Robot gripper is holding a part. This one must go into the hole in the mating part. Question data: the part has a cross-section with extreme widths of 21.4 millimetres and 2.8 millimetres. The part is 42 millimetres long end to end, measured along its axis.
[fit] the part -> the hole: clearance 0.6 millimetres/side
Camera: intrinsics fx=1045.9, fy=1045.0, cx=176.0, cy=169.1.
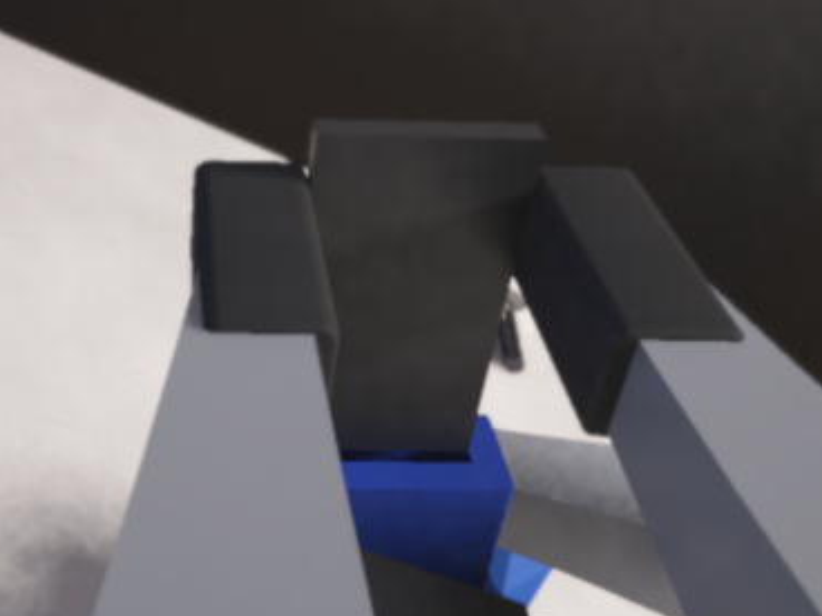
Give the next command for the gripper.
It's lined up and straight, so slide it straight in.

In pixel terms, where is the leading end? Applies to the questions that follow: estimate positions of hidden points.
[372, 442]

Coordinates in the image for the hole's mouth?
[370, 448]

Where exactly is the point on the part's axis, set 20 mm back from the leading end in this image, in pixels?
[397, 306]

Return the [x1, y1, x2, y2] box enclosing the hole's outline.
[271, 434, 472, 463]

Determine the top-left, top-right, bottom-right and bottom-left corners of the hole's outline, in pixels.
[271, 434], [464, 437], [472, 463], [274, 460]

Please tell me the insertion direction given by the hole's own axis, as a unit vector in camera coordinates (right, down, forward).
[-0.03, 0.84, 0.54]

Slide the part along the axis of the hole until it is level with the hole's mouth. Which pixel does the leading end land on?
[371, 447]
